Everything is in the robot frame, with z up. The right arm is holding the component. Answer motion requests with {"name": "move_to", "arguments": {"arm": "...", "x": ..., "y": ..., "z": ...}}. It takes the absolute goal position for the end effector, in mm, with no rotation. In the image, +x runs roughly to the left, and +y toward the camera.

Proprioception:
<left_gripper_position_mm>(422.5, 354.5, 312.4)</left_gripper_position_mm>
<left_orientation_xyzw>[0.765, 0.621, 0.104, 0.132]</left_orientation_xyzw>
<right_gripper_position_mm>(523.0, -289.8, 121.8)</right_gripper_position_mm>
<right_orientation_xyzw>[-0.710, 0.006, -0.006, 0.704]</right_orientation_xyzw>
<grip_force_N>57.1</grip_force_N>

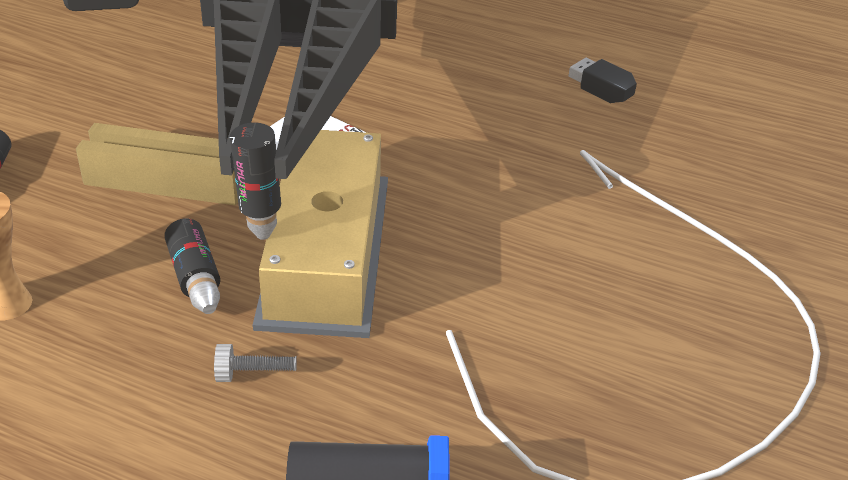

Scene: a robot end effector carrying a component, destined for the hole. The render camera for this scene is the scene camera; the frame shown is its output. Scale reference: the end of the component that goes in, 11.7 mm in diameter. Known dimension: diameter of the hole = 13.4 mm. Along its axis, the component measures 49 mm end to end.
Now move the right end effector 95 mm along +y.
{"name": "move_to", "arguments": {"arm": "right", "x": 523.0, "y": -194.8, "z": 121.8}}
